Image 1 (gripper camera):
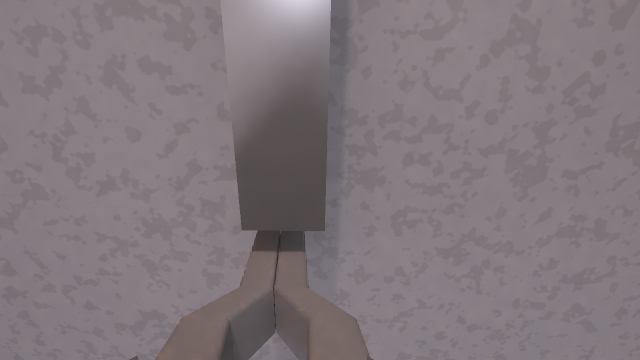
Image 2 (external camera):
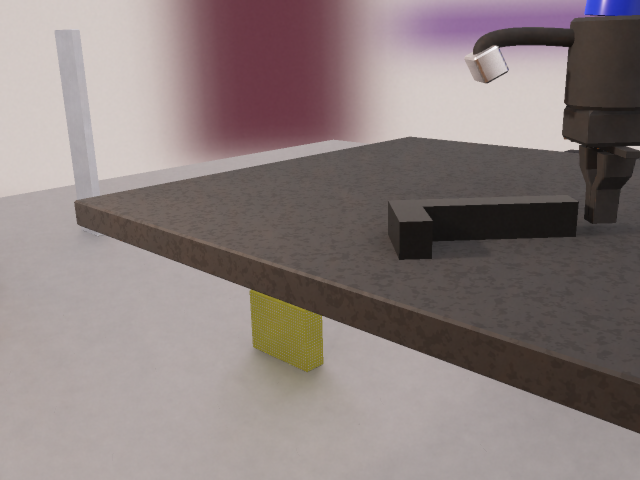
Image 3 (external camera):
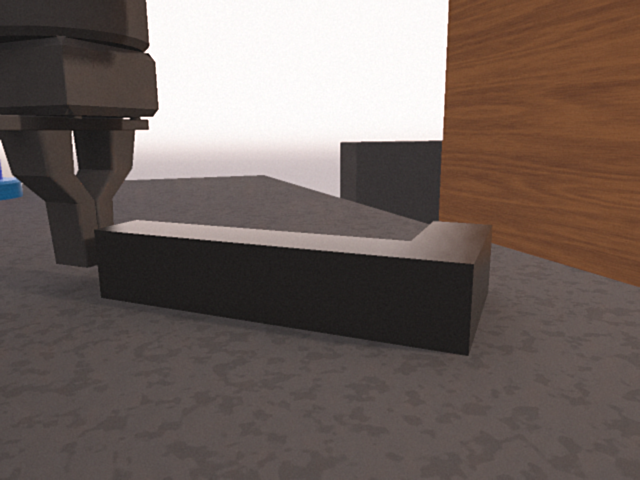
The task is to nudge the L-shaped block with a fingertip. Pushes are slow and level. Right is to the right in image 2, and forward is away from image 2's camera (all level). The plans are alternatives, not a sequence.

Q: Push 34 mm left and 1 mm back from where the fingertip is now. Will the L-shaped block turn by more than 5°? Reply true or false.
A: false

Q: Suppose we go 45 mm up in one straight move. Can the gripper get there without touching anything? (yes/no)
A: yes

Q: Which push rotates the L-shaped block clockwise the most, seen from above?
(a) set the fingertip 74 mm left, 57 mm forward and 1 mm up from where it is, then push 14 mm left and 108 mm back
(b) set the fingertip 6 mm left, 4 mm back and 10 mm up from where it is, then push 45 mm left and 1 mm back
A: (a)
